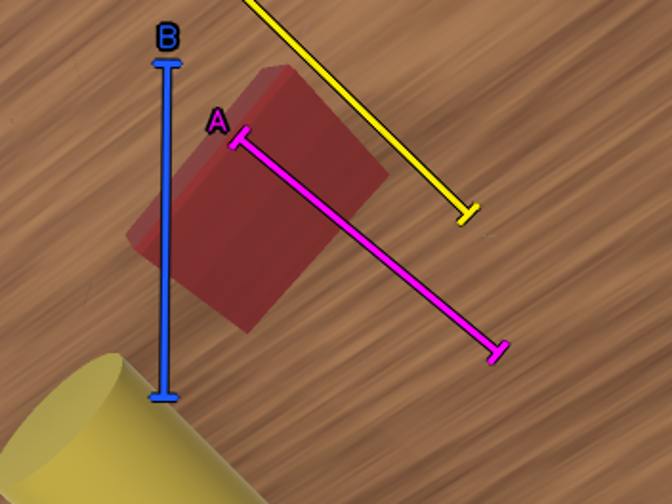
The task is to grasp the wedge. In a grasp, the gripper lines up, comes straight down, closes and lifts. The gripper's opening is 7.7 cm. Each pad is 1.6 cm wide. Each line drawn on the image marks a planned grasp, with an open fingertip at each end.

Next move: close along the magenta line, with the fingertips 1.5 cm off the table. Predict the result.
A finger hits the wedge on the way in.
